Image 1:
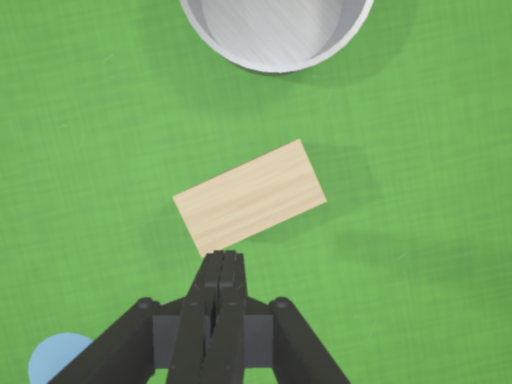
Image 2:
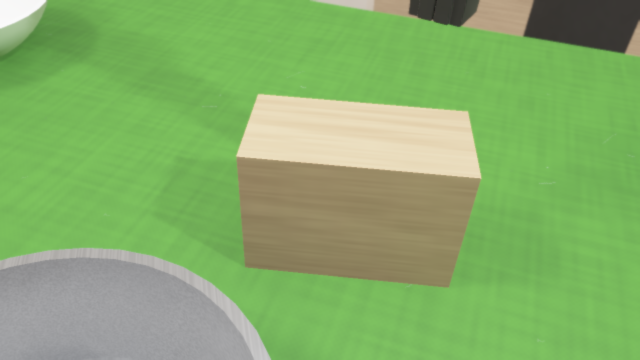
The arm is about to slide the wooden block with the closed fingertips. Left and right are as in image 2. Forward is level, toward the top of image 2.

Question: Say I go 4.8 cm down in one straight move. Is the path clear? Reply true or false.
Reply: false
